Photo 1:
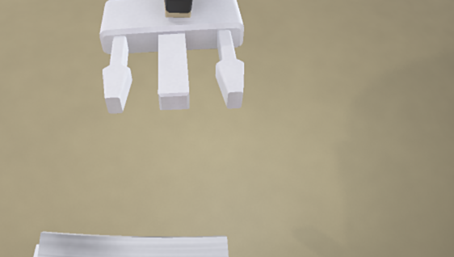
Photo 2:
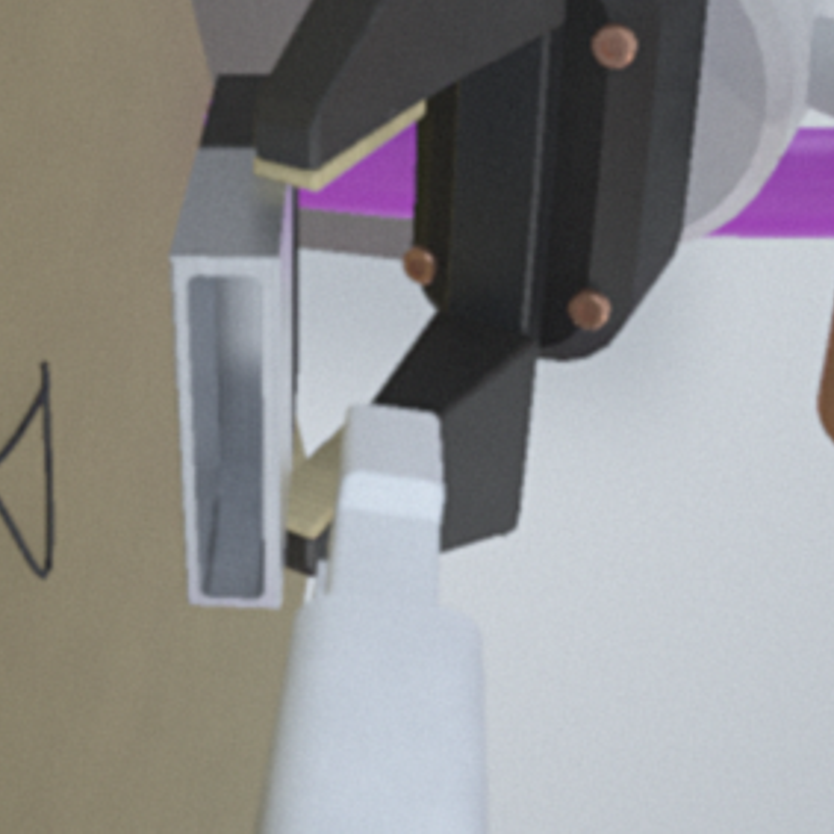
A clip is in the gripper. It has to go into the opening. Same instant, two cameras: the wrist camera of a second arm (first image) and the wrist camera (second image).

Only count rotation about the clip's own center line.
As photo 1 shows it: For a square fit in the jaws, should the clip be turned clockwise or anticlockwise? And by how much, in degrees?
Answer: clockwise, 7°
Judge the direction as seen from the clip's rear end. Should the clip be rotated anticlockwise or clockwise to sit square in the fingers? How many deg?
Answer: anticlockwise, 7°
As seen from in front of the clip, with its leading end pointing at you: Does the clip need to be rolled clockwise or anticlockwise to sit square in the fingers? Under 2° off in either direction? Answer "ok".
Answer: clockwise
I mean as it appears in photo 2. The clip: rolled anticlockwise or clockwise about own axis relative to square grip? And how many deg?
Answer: clockwise, 7°
